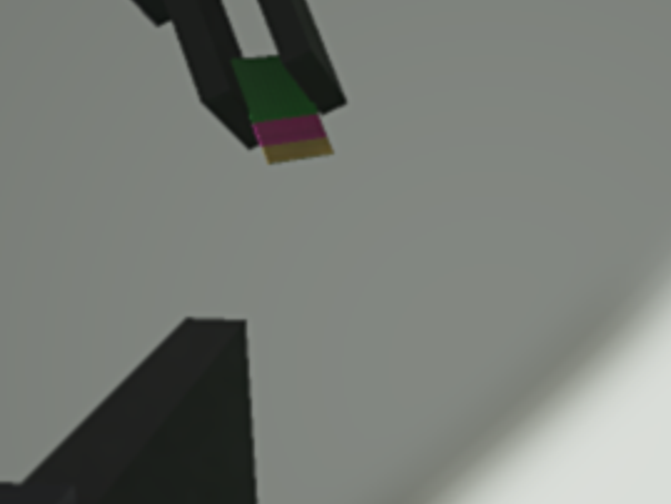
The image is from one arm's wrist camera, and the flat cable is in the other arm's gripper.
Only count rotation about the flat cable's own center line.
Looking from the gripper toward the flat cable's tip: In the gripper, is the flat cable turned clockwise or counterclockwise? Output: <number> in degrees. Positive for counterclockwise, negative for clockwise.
31
